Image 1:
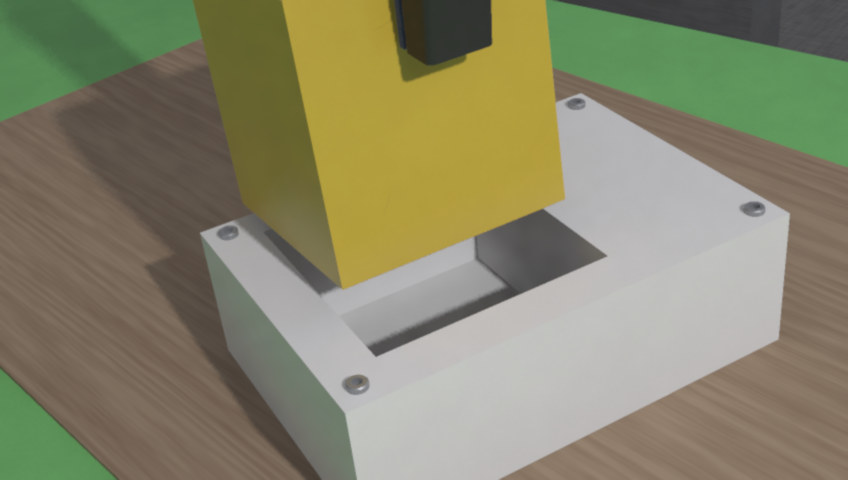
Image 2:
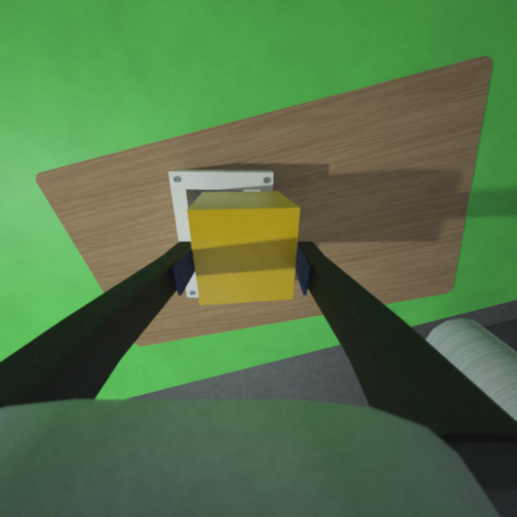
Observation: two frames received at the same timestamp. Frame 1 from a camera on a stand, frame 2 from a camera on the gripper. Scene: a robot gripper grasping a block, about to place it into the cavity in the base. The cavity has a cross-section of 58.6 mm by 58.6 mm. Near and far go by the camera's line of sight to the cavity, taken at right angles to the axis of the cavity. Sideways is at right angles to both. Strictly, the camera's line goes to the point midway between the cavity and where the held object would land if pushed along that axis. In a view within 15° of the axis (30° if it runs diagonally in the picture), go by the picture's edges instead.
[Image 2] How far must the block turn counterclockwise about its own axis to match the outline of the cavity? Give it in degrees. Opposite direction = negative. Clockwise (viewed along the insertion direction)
-1
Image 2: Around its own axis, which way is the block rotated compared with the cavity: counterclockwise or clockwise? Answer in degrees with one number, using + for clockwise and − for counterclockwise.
-1
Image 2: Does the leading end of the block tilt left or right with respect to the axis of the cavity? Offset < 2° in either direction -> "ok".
Left
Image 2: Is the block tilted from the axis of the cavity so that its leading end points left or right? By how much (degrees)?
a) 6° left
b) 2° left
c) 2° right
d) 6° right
a
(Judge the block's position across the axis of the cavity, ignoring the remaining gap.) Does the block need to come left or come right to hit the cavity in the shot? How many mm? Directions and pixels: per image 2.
Left, 13.3 mm
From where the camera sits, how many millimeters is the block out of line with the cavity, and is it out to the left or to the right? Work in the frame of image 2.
13.3 mm, to the right
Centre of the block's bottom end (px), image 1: [397, 201]
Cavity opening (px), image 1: [428, 243]
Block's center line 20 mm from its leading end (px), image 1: [383, 124]
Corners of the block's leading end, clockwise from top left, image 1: [242, 203], [439, 132], [565, 199], [342, 290]
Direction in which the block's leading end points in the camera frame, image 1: [0.15, 0.87, 0.46]
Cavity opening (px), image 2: [225, 226]
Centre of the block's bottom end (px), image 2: [241, 227]
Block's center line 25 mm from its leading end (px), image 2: [243, 237]
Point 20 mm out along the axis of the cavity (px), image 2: [221, 233]
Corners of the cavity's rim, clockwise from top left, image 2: [185, 189], [260, 190], [259, 258], [194, 257]
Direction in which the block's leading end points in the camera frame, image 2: [-0.11, -0.42, 0.90]
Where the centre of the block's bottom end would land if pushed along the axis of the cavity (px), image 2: [242, 226]
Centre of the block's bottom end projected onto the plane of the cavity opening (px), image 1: [399, 217]
